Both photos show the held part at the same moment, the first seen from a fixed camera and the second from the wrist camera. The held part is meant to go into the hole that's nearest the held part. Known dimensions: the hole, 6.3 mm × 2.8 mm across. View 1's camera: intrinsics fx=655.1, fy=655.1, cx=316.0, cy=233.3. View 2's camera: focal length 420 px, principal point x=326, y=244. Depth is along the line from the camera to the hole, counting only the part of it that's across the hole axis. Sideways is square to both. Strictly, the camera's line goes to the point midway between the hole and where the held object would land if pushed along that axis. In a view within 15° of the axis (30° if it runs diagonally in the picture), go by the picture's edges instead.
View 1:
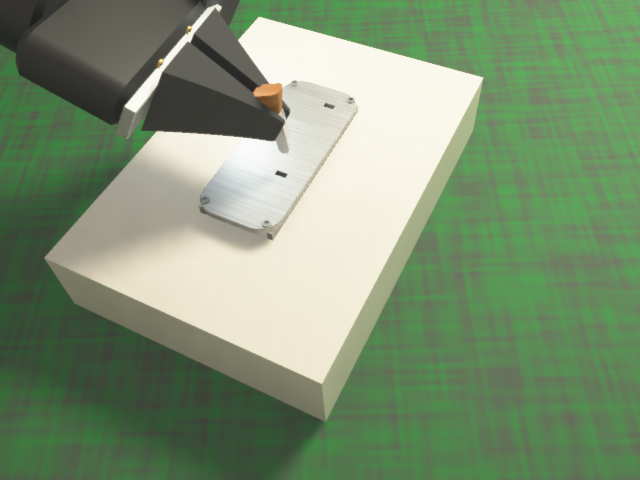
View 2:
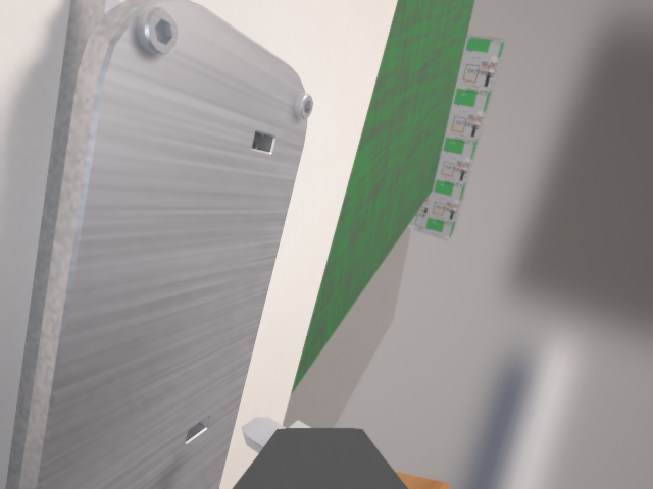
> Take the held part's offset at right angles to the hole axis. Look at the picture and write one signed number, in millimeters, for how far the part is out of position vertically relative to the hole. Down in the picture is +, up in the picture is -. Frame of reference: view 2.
-5 mm
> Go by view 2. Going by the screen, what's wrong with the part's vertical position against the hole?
It's high
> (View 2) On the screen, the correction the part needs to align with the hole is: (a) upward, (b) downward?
(b) downward
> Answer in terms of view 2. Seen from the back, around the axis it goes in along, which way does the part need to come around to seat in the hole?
Clockwise
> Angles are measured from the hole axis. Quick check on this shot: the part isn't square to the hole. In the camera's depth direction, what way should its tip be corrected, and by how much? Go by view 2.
Toward the camera, 17°
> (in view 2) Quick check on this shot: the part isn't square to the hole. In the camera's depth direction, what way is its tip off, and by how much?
Away from the camera, 17°
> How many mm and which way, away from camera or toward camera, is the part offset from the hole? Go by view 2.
4 mm toward the camera.
